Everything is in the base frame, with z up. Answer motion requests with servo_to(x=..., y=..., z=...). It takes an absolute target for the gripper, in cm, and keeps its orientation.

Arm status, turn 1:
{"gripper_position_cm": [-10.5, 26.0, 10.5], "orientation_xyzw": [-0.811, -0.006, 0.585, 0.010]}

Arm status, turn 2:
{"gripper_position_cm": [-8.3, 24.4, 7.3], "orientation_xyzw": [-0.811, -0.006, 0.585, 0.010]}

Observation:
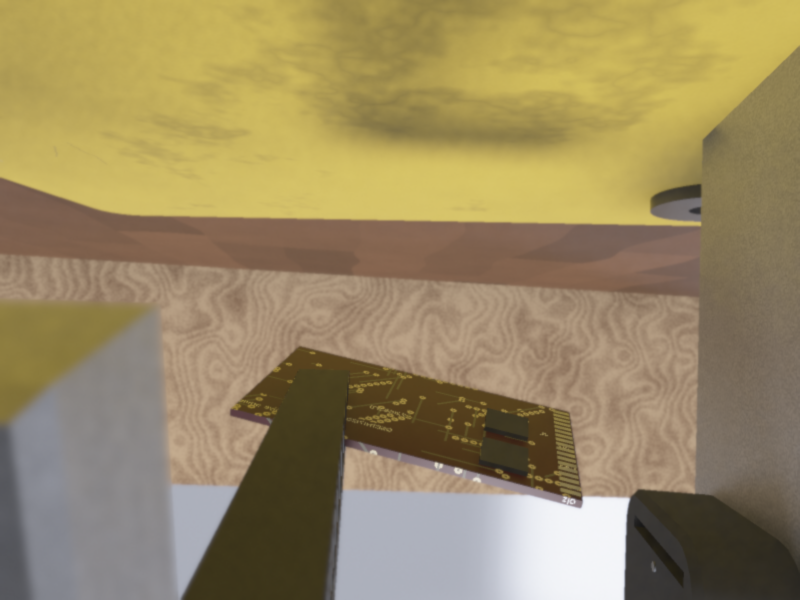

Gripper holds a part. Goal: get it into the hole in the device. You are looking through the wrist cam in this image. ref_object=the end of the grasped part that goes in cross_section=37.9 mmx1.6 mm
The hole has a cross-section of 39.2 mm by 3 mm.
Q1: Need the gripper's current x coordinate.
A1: -8.3 cm
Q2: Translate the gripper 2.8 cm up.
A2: servo_to(x=-8.3, y=24.4, z=10.1)
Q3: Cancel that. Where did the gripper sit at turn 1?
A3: [-10.5, 26.0, 10.5]
